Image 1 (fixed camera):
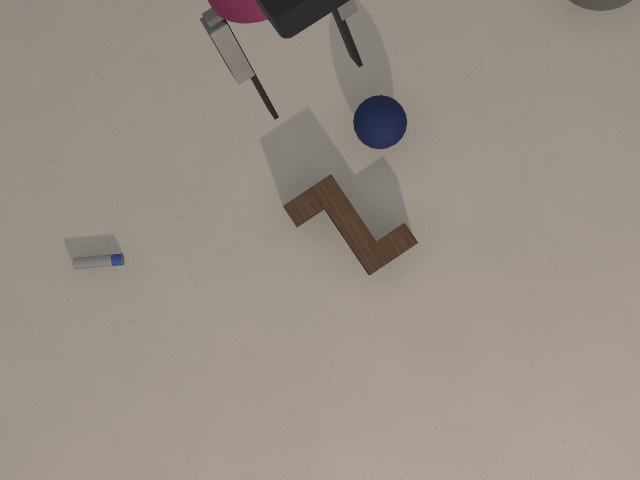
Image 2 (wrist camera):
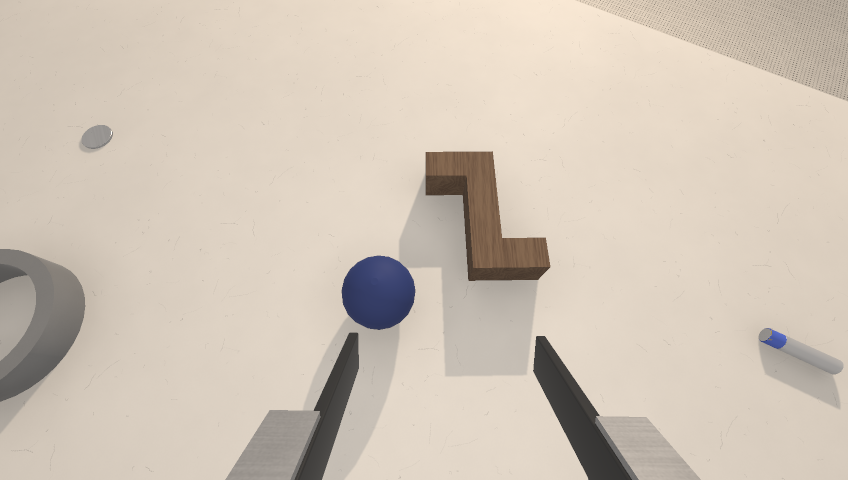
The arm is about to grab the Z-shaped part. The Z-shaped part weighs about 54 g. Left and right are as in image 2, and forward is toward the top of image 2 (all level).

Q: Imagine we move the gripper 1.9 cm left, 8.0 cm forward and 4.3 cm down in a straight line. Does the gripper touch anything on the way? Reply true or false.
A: false
